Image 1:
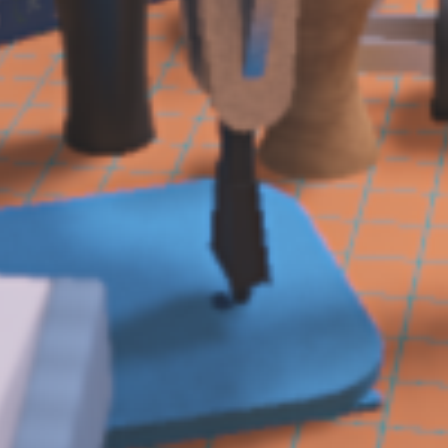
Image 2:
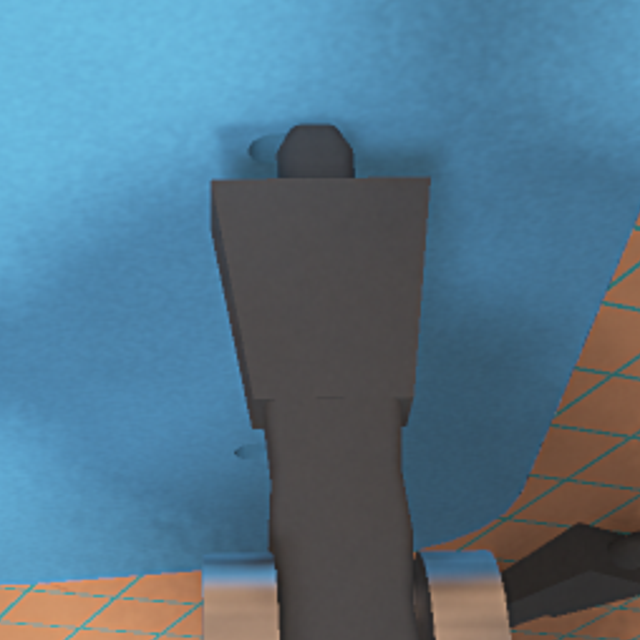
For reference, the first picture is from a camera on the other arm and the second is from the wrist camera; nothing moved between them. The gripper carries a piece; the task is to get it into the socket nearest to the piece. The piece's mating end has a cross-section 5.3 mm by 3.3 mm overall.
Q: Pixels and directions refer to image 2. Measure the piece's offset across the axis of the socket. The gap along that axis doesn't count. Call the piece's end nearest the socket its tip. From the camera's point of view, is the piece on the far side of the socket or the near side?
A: The near side

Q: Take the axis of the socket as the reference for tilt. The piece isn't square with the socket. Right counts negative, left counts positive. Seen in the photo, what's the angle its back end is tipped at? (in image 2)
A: 4°

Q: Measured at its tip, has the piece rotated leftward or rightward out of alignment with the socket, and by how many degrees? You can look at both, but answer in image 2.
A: Rightward, 4°

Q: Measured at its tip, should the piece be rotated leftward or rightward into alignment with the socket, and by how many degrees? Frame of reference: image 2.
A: Leftward, 4°

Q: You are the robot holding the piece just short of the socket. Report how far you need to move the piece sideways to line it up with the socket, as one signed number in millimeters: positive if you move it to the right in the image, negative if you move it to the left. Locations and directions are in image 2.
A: -2 mm

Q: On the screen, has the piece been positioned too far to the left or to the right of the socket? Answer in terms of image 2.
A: It has been positioned too far to the right.

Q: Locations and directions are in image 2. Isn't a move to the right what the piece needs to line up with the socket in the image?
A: No
